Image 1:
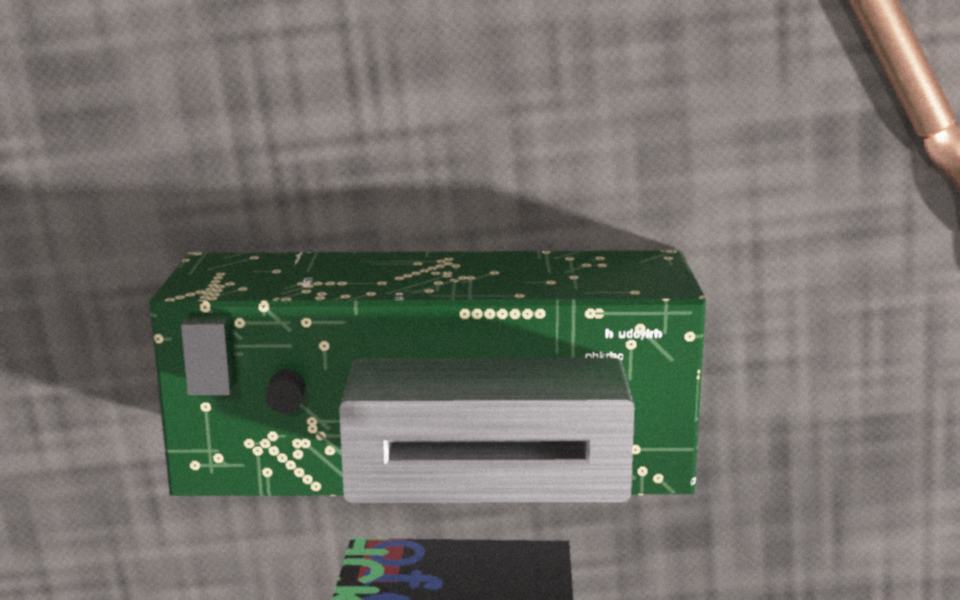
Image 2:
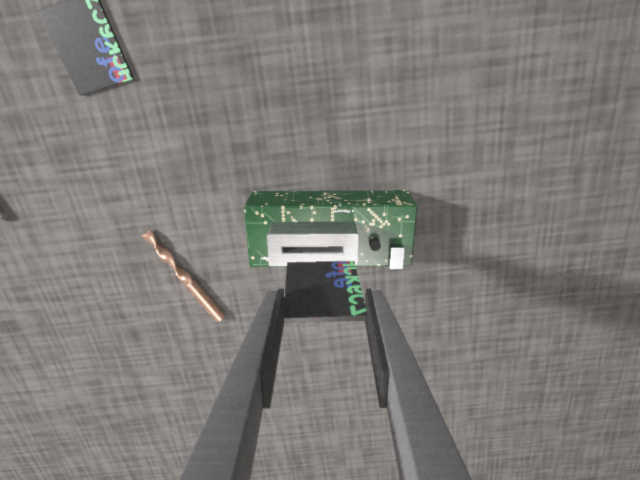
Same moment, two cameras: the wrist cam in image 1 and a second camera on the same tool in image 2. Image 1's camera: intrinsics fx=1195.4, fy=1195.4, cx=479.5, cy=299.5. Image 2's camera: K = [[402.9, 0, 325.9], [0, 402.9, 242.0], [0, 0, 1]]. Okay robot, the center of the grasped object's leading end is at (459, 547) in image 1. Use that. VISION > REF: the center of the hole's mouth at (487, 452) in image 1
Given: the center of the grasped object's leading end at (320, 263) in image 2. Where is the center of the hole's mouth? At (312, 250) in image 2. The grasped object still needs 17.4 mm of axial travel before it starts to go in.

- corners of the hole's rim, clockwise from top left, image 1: (387, 443), (586, 442), (586, 461), (387, 461)
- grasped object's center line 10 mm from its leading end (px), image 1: (454, 593)
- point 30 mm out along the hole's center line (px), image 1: (486, 588)
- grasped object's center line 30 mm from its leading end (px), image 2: (325, 315)
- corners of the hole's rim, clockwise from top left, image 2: (282, 247), (343, 247), (343, 252), (282, 253)
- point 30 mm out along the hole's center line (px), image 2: (312, 288)
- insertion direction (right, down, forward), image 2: [-0.02, -0.40, 0.91]
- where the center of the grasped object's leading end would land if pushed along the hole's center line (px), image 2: (320, 243)
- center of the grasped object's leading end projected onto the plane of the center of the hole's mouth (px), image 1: (463, 473)
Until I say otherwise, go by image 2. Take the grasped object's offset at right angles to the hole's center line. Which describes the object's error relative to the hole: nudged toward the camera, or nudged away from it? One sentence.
It's nudged toward the camera.
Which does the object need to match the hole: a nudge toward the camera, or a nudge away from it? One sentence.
It needs a nudge away from the camera.
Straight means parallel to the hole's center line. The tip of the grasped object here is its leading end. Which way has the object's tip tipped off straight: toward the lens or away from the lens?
Toward the lens, by 3.2°.
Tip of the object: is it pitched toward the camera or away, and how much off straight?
Toward, 3.2°
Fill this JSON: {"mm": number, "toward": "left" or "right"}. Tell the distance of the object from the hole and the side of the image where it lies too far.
{"mm": 3, "toward": "right"}
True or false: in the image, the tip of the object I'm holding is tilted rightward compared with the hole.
False
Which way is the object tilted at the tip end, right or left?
Left
